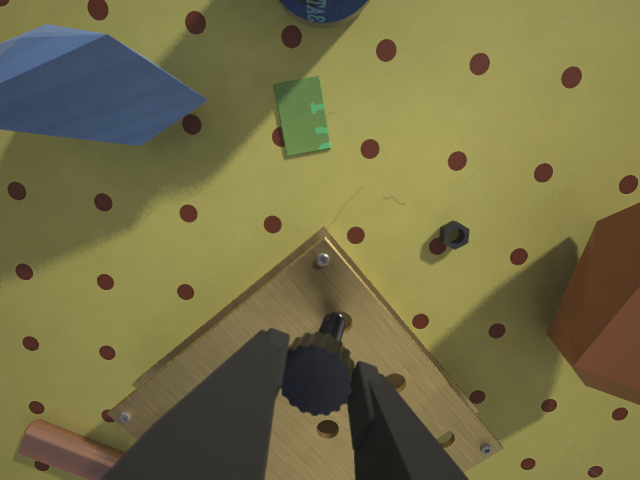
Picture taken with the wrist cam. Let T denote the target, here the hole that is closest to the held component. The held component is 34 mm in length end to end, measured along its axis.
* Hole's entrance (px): (340, 322)
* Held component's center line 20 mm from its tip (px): (324, 351)
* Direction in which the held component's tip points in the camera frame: [0.21, -0.16, 0.96]
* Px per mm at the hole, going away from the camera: 2.5
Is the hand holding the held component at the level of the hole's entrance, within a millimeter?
Yes
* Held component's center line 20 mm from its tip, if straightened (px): (338, 355)
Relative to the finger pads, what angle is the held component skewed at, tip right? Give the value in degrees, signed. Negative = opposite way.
+12
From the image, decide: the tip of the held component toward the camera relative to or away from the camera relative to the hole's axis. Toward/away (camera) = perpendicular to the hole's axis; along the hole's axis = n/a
Toward
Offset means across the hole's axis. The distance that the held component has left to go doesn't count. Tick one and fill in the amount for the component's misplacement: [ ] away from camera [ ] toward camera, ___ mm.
Toward camera, 1.0 mm
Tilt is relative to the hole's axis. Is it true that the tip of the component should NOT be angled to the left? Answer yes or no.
no
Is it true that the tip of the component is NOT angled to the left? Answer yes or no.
yes
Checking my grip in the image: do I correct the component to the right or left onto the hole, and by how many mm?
Right, 2.0 mm
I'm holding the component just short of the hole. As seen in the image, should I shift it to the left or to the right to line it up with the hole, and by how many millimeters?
To the right, 2.0 mm
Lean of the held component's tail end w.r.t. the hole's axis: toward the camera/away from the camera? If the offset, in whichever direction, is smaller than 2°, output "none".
Toward
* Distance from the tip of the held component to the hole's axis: 2.2 mm
